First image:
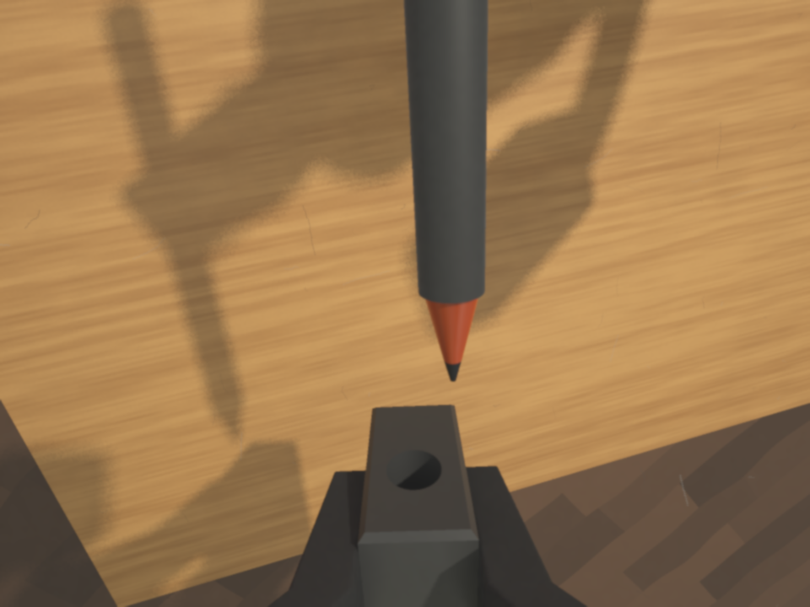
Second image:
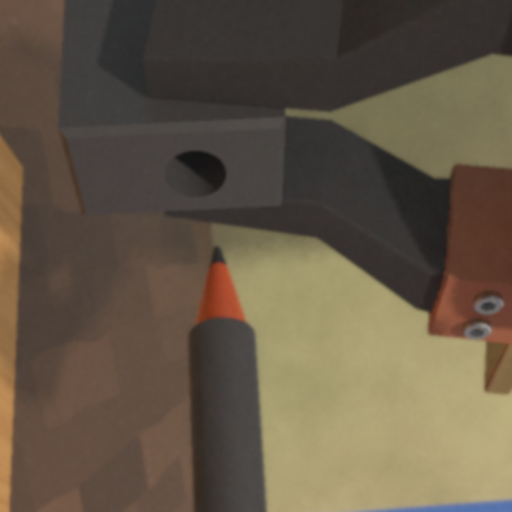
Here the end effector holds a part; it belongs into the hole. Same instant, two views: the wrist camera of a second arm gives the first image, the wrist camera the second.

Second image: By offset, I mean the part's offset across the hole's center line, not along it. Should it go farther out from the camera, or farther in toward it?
Farther out from the camera, 7 mm.
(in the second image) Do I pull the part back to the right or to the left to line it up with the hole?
left
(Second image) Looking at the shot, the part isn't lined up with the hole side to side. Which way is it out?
Right
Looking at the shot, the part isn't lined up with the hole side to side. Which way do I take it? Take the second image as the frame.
Left
